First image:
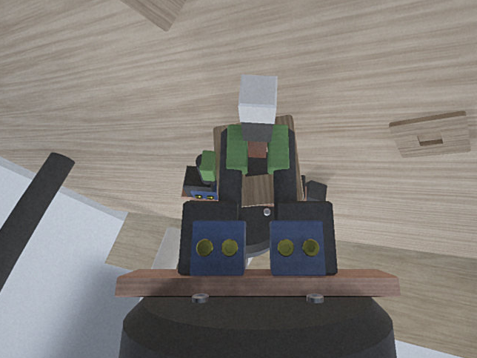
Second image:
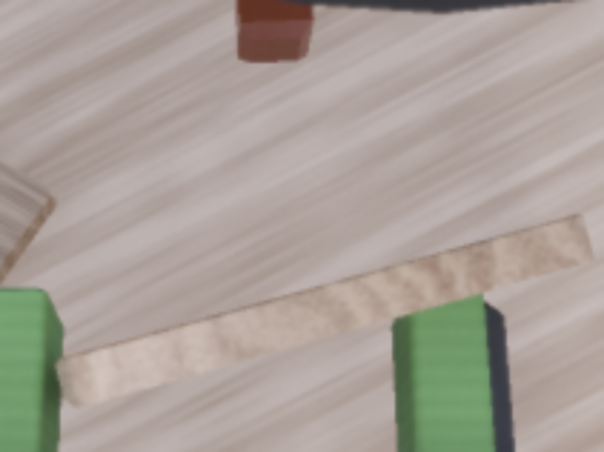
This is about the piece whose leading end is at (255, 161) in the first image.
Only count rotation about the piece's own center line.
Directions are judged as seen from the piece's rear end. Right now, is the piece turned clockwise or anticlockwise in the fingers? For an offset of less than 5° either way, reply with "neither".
clockwise

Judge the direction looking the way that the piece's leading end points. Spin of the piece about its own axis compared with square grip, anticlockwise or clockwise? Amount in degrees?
11° clockwise
